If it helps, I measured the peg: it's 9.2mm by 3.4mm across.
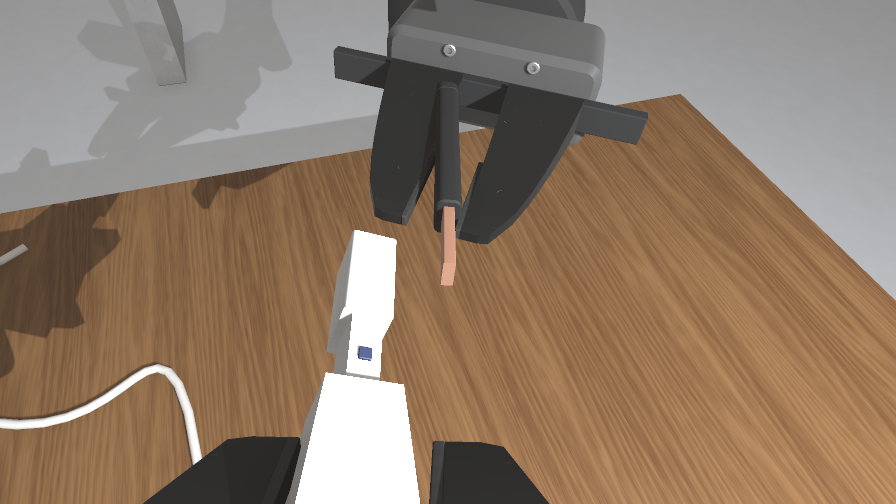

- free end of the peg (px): (448, 274)
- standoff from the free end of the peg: 21 mm
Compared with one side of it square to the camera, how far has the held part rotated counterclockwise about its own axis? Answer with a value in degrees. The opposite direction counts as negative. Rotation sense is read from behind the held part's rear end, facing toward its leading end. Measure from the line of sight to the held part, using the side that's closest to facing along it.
-12
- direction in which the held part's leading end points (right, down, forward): [-0.05, -0.71, 0.70]
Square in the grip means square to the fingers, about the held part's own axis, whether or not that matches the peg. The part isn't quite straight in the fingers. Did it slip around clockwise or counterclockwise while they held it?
It slipped around clockwise, 21 degrees.
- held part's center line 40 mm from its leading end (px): (348, 453)
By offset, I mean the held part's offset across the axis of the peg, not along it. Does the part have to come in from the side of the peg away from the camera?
No
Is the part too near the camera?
Yes
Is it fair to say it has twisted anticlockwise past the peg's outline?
No
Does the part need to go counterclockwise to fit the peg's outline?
Yes
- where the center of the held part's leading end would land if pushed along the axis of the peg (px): (375, 190)
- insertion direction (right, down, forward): [-0.01, -0.71, 0.70]
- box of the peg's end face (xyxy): [440, 262, 456, 285]
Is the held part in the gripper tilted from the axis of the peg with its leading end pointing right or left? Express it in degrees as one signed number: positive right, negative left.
-2
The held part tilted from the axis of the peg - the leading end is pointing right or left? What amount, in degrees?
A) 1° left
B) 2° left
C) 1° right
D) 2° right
B
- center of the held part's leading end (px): (365, 257)
